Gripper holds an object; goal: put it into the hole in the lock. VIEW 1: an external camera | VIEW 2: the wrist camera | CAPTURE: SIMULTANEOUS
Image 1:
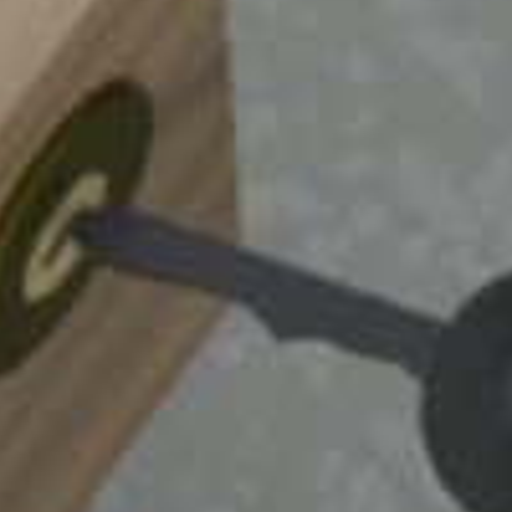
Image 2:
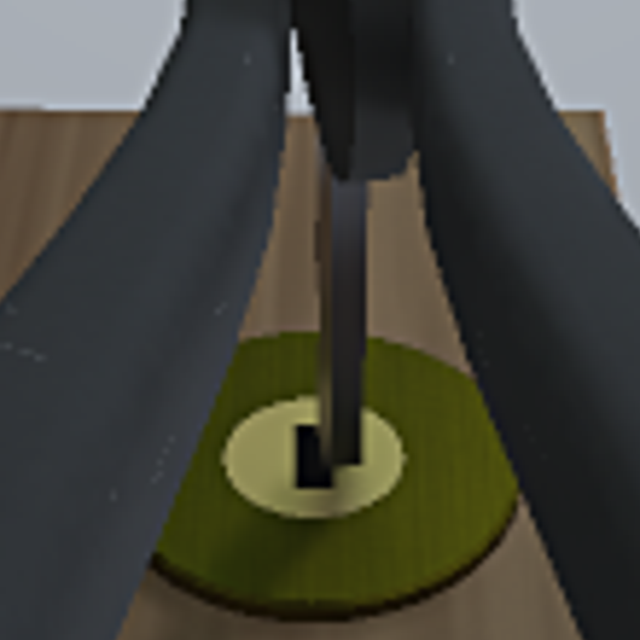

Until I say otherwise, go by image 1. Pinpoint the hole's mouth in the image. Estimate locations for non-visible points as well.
(64, 236)

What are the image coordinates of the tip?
(69, 226)

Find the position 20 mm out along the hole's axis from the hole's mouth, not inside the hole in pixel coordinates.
(263, 348)

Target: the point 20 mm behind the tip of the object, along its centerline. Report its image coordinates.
(287, 305)

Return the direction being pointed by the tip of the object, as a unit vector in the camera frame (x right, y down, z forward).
[-0.93, -0.34, 0.11]

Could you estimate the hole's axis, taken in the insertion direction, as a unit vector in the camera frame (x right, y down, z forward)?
[-0.86, -0.48, 0.17]

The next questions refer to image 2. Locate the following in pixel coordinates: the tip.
(337, 456)

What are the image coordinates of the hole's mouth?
(313, 456)

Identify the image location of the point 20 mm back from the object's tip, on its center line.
(339, 267)

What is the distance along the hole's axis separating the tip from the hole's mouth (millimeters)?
0.3 mm

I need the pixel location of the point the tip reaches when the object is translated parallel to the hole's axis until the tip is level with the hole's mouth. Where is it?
(337, 460)

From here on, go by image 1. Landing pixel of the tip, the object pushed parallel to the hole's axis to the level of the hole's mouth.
(65, 224)

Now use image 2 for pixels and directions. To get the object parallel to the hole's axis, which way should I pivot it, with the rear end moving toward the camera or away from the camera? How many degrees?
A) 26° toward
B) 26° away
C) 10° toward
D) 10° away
D

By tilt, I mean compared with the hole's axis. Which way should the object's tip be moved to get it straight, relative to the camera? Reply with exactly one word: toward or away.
toward

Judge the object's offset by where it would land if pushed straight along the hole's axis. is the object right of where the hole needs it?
yes

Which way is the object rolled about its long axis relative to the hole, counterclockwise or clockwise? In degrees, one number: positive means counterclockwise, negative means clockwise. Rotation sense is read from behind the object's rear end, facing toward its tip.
11

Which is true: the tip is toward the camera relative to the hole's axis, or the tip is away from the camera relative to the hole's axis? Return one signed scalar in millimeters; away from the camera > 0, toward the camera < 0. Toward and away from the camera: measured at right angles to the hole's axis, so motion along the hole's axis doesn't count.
-0.4
